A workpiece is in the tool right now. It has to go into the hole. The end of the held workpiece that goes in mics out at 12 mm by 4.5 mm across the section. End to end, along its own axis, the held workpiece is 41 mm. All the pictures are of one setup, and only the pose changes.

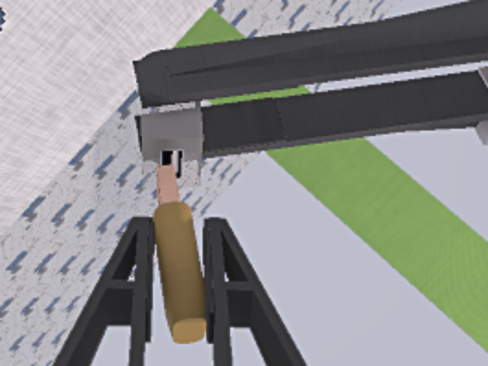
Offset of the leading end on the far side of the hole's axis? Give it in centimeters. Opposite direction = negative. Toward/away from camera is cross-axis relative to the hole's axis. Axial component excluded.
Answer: 0.01
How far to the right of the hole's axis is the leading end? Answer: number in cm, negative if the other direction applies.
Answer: -0.18
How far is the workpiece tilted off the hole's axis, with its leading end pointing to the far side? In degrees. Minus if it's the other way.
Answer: 0
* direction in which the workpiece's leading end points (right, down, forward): [-0.14, -0.78, 0.61]

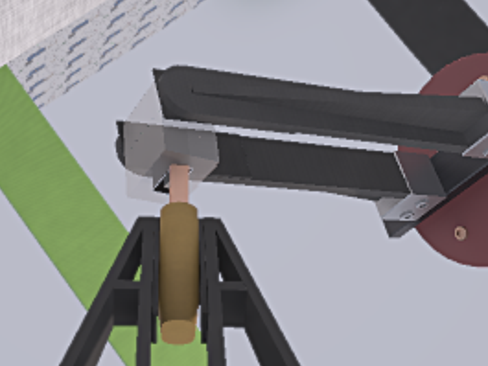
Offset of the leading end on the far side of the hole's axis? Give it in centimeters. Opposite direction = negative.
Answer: -0.14
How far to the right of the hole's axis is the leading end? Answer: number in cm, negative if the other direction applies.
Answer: 0.18
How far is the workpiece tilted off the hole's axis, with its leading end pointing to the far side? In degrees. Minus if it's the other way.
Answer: 0
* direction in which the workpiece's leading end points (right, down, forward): [0.01, -0.79, 0.61]

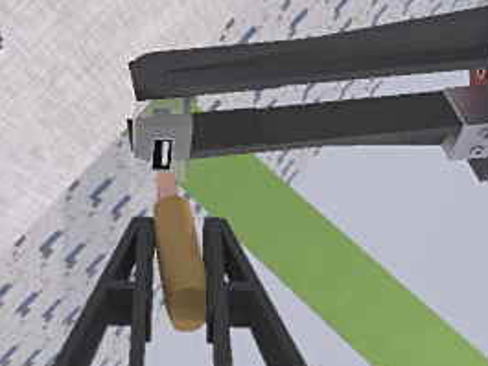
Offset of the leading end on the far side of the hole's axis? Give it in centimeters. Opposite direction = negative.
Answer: -0.42
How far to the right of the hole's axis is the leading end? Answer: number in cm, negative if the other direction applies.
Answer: 0.04
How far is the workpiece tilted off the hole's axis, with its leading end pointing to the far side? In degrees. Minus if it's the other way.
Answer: 11
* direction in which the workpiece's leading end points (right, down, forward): [-0.13, -0.55, 0.82]

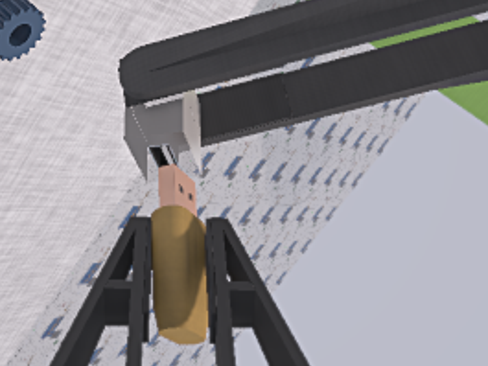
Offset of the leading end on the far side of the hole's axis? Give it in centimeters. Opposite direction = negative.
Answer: -0.22
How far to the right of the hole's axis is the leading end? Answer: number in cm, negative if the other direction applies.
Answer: 0.33
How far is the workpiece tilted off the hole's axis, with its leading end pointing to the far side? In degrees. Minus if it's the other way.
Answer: -2
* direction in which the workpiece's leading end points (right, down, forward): [-0.03, -0.85, 0.53]

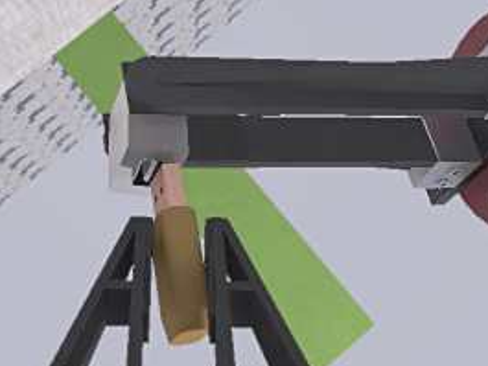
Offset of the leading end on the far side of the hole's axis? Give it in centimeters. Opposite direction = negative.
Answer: -0.14
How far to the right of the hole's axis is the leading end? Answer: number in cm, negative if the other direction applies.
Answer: 0.43
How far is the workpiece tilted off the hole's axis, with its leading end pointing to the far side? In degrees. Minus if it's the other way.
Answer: -7
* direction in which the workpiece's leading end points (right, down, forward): [-0.15, -0.87, 0.46]

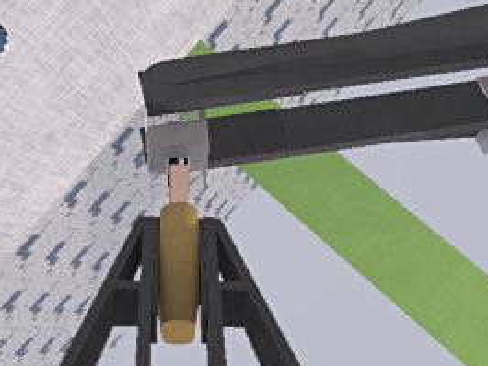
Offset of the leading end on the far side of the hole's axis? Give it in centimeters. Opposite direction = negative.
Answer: -0.24
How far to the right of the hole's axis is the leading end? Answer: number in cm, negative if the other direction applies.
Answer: 0.02
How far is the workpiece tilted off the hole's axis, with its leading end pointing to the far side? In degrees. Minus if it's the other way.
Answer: -3
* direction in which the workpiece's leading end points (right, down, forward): [0.01, -0.79, 0.61]

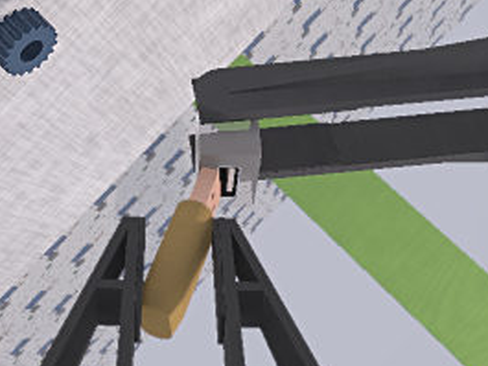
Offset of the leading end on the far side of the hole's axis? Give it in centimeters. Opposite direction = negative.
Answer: -0.14
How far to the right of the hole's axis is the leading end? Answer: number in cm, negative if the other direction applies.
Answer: -0.40
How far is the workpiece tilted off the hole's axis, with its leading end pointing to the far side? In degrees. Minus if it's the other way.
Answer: 2
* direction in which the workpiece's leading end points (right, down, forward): [0.33, -0.70, 0.63]

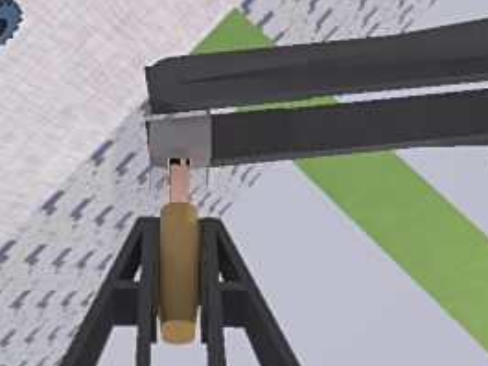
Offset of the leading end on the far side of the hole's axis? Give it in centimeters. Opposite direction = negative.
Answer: 0.00
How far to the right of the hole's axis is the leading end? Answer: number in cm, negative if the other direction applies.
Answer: 0.00
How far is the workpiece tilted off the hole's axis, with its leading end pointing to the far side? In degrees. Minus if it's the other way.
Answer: 0
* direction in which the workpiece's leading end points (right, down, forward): [0.01, -0.79, 0.61]
